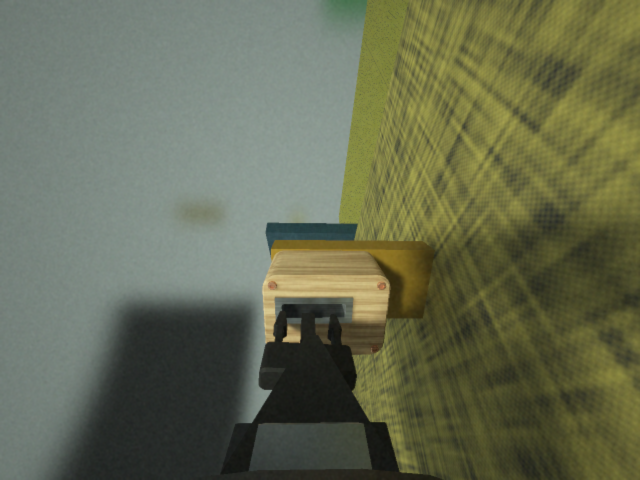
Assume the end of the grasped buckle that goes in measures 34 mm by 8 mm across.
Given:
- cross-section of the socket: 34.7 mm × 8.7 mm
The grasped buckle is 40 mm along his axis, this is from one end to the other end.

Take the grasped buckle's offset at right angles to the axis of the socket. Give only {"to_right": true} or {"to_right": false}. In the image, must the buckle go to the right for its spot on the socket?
{"to_right": true}
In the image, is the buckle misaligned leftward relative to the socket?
Yes
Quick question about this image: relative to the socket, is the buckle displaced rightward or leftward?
It's displaced leftward.
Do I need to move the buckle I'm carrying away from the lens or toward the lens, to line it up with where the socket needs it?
I need to move it toward the lens.
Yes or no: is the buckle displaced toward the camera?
No
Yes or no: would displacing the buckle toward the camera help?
Yes
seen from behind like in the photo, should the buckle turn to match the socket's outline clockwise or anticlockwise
anticlockwise
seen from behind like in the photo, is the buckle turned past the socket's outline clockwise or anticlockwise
clockwise
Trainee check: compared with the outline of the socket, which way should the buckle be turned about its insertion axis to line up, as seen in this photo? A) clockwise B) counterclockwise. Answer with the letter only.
B
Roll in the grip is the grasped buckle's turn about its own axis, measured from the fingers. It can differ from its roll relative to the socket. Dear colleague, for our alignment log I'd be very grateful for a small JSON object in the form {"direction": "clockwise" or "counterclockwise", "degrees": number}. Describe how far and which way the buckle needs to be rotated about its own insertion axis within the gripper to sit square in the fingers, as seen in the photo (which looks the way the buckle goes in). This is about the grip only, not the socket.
{"direction": "counterclockwise", "degrees": 5}
